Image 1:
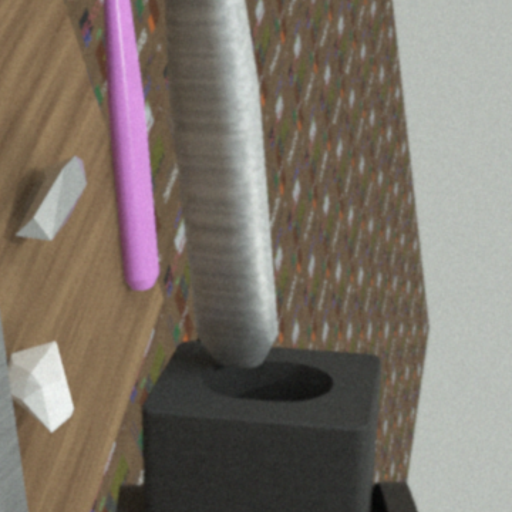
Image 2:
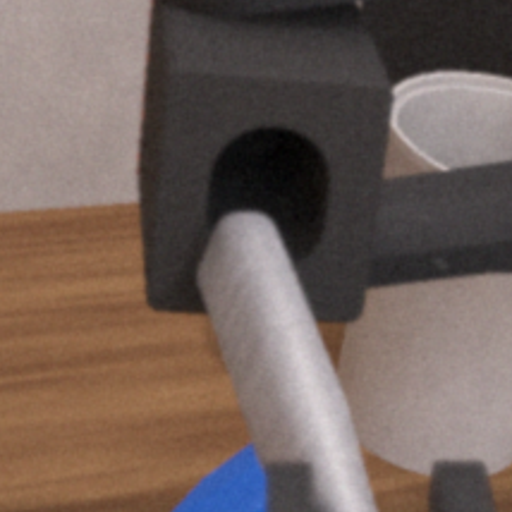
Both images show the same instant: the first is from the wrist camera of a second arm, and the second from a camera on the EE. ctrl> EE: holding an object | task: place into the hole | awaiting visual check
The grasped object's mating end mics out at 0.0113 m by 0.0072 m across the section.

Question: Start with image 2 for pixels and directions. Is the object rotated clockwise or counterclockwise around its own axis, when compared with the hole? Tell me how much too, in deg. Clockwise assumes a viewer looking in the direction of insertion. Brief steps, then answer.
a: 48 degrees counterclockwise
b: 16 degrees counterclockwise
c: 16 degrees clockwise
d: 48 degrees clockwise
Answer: Across its leading end, its midline runs from (213, 234) to (248, 244)
Matched to the hole, that would run from (212, 239) to (250, 240)
So it's rolled about 16° clockwise
Answer: c
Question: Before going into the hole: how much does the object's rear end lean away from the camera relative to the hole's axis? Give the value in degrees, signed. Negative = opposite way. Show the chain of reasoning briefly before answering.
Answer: If it were straight, the object would be seen about 24° from end-on
It's seen about 31° from end-on
Its rear end leans 31 - 24 = 7° farther from the camera, so its leading end points closer to the camera
Answer: +7
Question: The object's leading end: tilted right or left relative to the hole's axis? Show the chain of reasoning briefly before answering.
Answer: Leading end at (231, 239)
30 mm back along its center line: (286, 389)
If it were straight, that would be at (252, 365)
The difference has a component of 29.1 px right
At about 10.25 px/mm, that's 29.1 / 10.25 = 2.8 mm
Its rear end leans asin(2.8 / 30) = 5° that way, so its leading end points left
Answer: left
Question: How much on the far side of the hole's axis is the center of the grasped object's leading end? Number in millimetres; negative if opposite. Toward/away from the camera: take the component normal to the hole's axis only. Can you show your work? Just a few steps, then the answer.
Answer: Image 2: leading end at (231, 239), hole at (267, 201)
Image 1: leading end at (239, 359), hole at (267, 380)
Let g be the gap along the axis, d the offset away from image 2's camera, and s the offset to the right in image 2
s ≈ -4.8 mm
In image 2 it looks 3.3 mm out along the axis: 0.4 g + 0.92 d + 0.03 s = 3.3
In image 1 it looks 2.8 mm out along the axis: 0.92 g - 0.06 d - 0.39 s = 2.8
Solving: g = 1.2 mm, d = 3.2 mm
Answer: +3.2
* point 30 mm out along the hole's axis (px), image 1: (273, 153)
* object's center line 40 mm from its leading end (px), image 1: (210, 62)
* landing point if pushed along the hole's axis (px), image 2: (230, 235)
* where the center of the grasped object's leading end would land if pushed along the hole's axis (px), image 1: (239, 367)
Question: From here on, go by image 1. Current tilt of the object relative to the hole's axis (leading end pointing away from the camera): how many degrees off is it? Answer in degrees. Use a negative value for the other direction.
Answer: +6
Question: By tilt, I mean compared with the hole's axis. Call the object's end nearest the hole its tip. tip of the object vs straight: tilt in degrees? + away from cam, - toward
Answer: +6°
